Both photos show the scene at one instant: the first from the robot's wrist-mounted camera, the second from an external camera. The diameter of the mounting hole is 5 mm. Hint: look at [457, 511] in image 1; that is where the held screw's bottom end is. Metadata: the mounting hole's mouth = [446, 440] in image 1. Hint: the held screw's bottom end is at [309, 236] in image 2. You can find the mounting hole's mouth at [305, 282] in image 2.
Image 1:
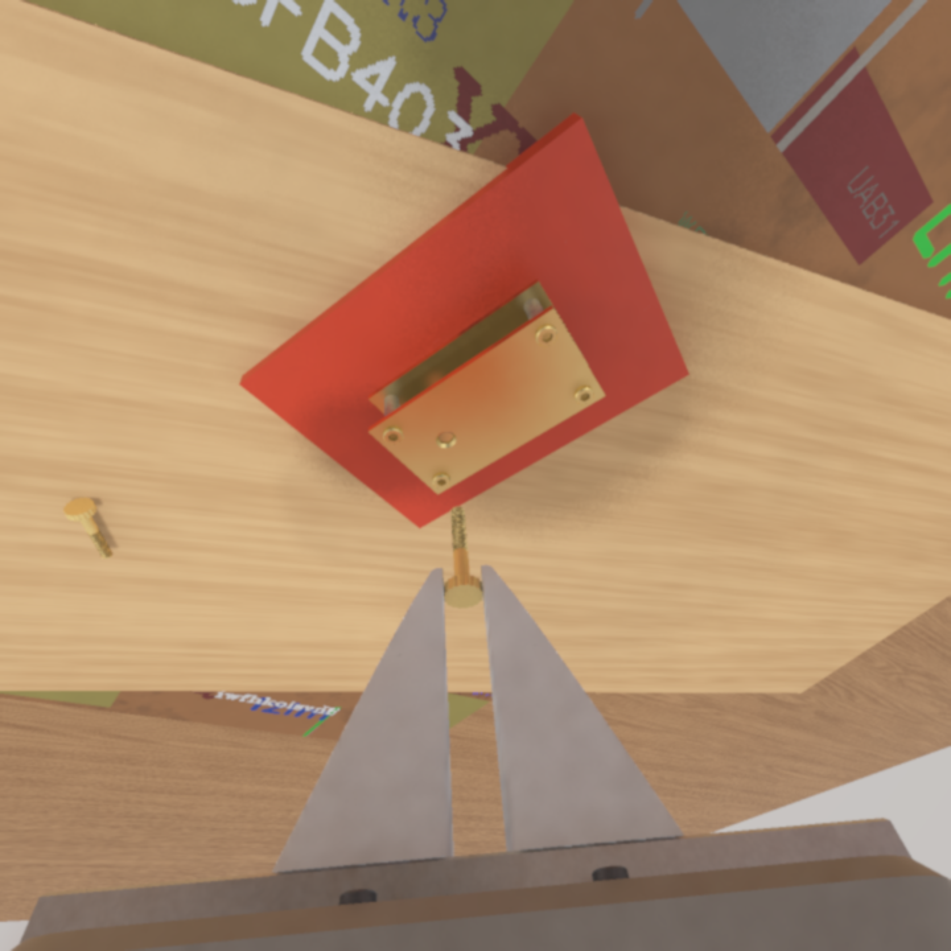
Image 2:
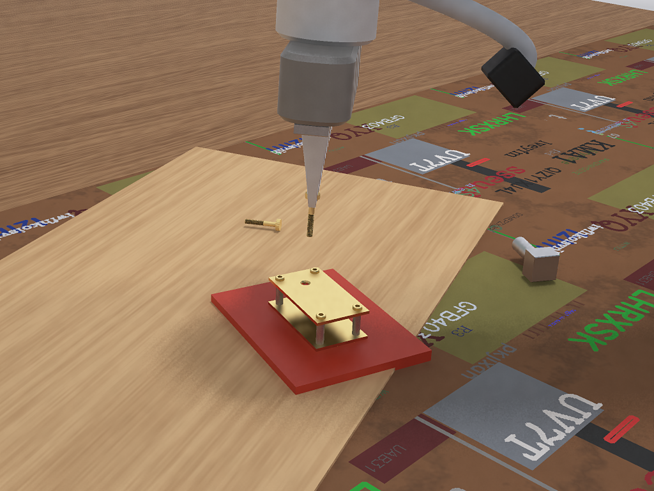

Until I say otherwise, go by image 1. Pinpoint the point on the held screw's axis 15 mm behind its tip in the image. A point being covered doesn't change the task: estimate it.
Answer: [460, 552]

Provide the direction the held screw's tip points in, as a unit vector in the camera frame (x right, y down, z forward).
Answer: [-0.07, -0.67, 0.74]

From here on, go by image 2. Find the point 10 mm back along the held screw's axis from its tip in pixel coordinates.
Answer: [310, 221]

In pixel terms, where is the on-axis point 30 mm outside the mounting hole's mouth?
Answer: [306, 241]

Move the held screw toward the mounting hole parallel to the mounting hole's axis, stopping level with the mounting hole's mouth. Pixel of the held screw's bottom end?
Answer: [307, 282]

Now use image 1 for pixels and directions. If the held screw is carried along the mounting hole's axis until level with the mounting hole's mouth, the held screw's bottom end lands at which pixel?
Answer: [445, 436]

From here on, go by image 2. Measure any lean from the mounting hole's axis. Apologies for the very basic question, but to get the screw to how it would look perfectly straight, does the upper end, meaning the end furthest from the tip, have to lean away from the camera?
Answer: No

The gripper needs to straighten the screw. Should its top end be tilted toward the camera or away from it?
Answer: toward

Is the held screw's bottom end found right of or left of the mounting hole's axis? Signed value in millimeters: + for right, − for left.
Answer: +1.6

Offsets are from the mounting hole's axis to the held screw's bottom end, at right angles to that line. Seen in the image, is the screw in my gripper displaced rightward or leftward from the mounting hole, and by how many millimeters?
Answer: Rightward, 1.6 mm
